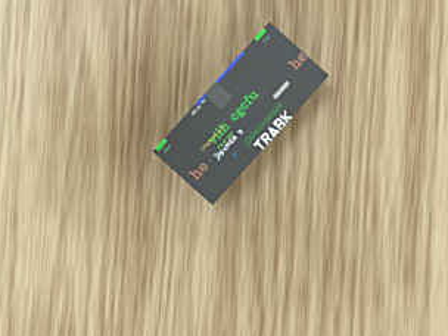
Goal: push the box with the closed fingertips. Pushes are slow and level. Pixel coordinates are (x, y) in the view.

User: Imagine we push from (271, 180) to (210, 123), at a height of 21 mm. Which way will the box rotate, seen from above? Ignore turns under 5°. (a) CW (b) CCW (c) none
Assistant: a
